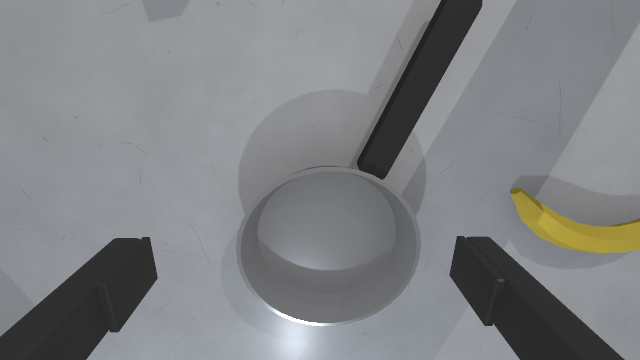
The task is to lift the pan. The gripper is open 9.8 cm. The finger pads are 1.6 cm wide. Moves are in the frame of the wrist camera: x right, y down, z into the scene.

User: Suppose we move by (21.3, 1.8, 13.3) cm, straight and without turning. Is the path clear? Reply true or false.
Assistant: true
